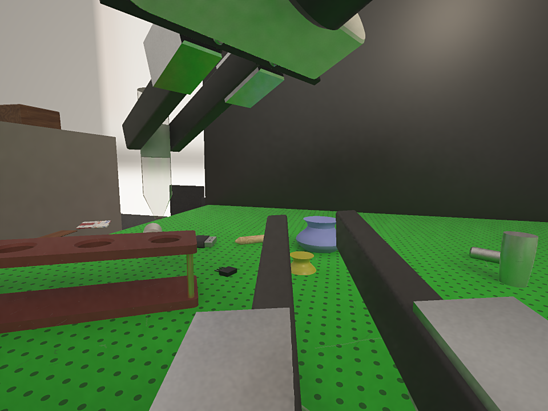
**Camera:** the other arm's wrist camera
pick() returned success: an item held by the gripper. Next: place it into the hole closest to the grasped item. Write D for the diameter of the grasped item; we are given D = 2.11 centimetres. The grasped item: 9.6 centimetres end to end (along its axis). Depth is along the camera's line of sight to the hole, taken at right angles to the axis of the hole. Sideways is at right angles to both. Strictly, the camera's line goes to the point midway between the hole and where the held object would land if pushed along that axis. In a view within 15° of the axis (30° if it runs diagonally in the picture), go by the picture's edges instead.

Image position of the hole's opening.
[165, 238]
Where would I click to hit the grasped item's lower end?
[158, 218]
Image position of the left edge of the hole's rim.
[150, 239]
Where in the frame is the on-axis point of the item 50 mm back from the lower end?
[155, 154]
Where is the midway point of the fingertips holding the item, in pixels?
[152, 139]
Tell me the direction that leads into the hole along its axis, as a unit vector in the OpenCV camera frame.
[-0.02, 0.99, 0.15]
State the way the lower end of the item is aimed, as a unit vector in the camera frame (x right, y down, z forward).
[-0.02, 0.99, 0.15]
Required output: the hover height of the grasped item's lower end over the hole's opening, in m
0.017 m
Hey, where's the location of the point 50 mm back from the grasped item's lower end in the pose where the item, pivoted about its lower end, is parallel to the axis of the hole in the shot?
[155, 154]
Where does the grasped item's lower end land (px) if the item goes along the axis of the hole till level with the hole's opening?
[159, 238]
